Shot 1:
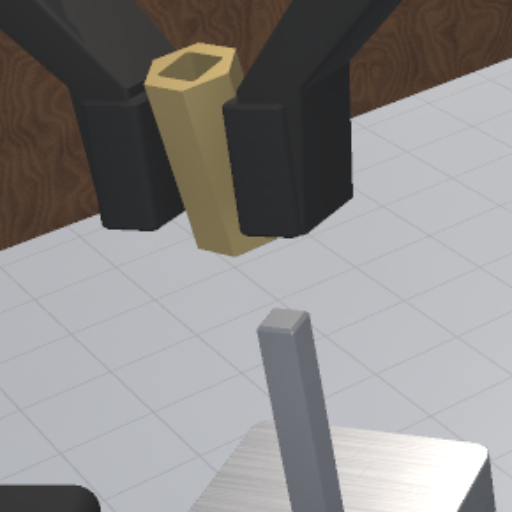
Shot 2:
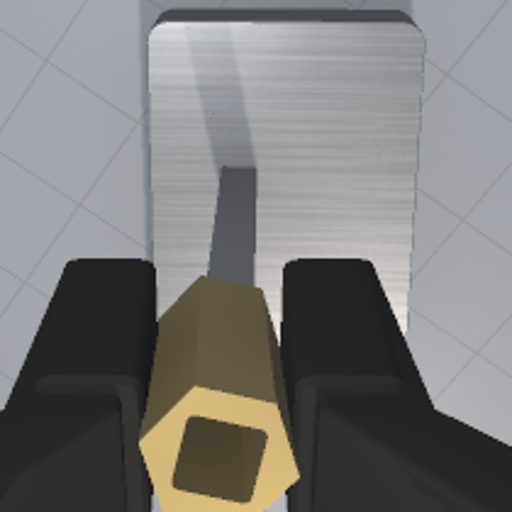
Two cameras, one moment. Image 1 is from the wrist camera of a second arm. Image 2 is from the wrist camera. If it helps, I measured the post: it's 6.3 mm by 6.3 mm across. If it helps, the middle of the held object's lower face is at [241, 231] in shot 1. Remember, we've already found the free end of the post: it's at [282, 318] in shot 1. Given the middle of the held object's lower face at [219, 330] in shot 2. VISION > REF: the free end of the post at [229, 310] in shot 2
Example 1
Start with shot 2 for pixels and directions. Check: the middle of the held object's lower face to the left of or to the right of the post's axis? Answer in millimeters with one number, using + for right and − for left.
-1.0
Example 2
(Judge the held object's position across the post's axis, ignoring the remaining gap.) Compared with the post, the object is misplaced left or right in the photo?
Left
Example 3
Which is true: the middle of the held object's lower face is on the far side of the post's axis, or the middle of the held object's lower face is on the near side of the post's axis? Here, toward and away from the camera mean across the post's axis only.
Near side
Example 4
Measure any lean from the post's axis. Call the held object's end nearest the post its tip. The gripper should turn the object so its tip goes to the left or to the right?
So the tip goes to the right.
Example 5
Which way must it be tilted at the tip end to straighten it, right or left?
right
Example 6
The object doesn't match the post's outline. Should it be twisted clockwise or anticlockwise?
anticlockwise
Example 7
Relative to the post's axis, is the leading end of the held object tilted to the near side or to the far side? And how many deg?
6 deg to the far side
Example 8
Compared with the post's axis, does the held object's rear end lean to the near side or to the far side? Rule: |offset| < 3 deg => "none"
Near side
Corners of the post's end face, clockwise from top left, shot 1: [274, 307], [305, 310], [291, 329], [259, 325]
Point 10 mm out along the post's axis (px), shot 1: [272, 262]
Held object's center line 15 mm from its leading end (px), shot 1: [214, 143]
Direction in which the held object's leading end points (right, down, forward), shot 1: [0.16, 0.80, 0.58]
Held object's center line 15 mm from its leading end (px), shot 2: [219, 392]
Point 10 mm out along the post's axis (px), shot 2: [226, 349]
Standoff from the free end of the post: 19.5 mm
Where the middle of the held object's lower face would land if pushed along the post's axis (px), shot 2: [226, 256]
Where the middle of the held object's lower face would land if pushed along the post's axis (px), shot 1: [263, 345]
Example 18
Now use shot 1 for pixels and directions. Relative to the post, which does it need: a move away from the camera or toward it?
away
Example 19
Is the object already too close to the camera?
Yes
